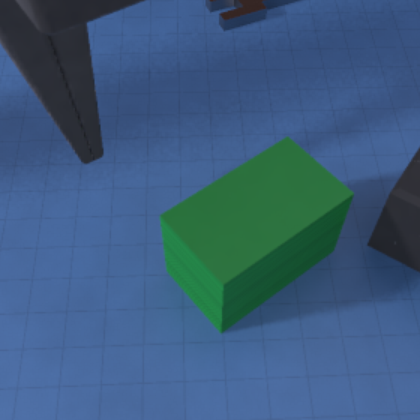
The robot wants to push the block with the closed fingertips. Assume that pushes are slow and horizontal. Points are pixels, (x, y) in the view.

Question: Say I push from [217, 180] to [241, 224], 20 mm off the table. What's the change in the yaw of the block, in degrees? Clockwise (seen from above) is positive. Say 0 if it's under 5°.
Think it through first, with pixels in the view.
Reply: In the view, it goes mostly down.
The center of mass is at [254, 234]. Projected to the push's height, it's at [253, 241].
The push's line passes through the center of mass.
Pushing down, through the center of mass, slides it with almost no turn.
Answer: 0
